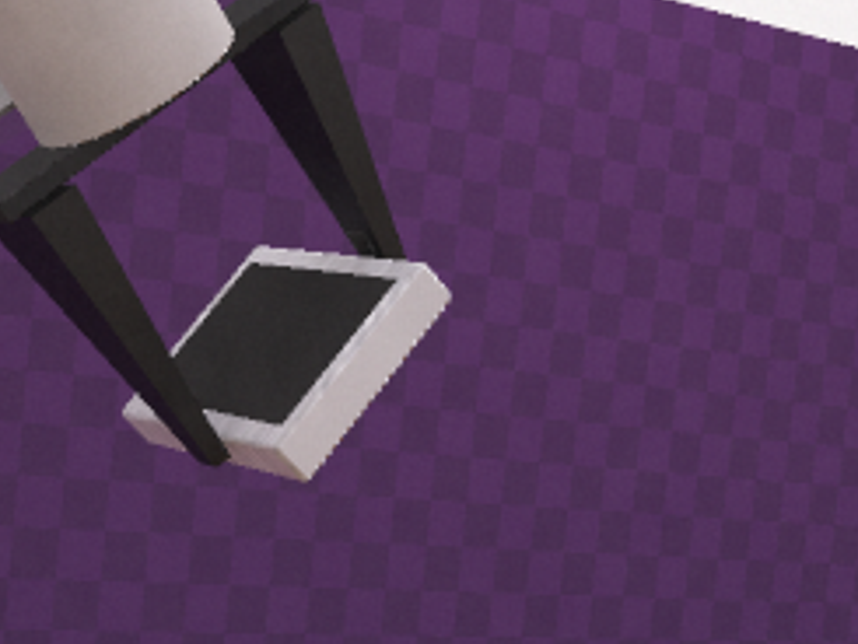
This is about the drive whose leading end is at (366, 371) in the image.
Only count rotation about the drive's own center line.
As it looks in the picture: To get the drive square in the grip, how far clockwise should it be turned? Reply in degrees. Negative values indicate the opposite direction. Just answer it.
12.1
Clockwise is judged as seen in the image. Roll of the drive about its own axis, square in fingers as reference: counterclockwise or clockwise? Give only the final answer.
counterclockwise
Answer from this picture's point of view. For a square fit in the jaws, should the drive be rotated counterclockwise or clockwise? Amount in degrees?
12.1 degrees clockwise
